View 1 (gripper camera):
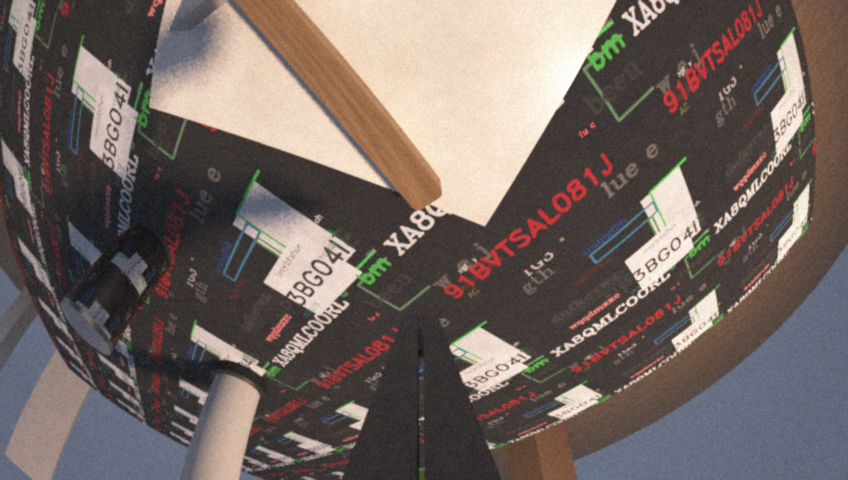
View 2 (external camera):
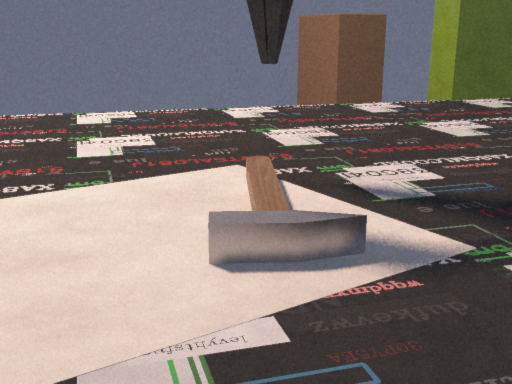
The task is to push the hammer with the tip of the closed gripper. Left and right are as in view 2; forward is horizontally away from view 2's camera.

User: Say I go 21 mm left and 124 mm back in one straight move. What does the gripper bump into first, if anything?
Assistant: Nothing
